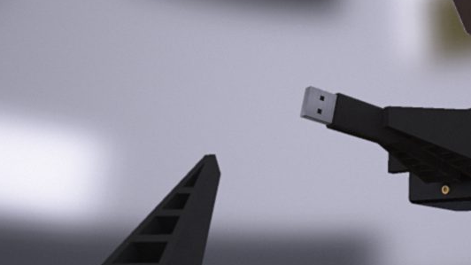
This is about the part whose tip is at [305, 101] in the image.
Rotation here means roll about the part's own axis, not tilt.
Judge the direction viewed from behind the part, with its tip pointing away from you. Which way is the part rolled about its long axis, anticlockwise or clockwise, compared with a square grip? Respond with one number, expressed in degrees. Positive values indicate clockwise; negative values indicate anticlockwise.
-7

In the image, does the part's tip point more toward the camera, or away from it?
Toward
